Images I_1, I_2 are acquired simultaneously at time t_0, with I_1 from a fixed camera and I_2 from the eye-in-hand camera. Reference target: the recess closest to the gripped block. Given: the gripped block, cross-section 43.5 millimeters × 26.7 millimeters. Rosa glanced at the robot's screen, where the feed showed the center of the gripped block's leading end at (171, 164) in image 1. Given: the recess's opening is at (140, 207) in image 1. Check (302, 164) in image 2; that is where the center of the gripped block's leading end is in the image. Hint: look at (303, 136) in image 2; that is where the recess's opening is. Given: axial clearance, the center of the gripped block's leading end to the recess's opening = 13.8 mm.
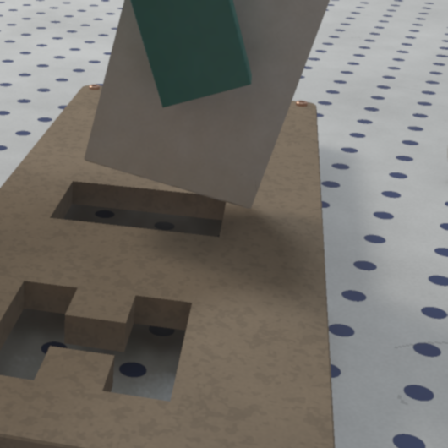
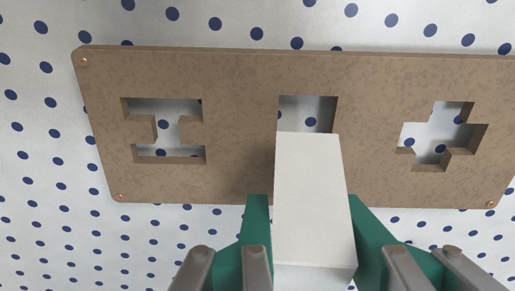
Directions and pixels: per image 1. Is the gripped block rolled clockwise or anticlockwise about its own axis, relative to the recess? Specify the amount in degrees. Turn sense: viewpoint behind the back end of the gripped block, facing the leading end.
1° anticlockwise
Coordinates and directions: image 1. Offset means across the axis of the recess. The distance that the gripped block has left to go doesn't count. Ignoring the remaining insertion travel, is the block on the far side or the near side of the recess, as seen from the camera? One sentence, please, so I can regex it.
It is on the near side.
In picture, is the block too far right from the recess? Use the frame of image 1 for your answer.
Yes
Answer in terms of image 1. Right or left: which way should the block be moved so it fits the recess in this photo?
left
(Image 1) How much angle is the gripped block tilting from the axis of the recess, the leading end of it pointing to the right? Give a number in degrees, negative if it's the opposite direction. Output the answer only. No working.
-12
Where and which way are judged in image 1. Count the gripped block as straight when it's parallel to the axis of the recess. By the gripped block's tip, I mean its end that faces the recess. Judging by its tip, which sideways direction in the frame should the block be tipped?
Right
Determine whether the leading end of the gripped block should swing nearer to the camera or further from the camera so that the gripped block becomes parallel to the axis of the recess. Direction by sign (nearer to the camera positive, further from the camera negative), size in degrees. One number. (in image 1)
5
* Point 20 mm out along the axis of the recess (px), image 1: (145, 137)
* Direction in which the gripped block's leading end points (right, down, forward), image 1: [-0.20, 0.82, 0.53]
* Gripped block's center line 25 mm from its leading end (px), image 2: (304, 208)
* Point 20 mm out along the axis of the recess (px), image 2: (309, 159)
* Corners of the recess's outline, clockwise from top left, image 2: (279, 94), (338, 96), (325, 171), (274, 170)
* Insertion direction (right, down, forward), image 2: [0.00, -0.54, 0.84]
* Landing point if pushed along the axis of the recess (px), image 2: (299, 148)
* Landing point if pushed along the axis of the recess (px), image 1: (168, 212)
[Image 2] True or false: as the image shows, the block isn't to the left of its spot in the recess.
False
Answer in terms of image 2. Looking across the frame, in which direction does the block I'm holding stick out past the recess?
To the left.
